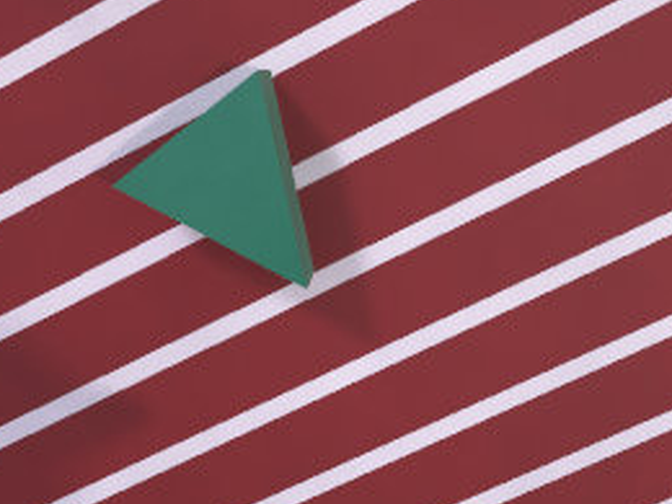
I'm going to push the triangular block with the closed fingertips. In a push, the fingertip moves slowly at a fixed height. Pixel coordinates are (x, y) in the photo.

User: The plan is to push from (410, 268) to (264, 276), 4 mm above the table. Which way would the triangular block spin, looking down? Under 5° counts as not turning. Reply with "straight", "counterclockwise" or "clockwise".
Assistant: clockwise
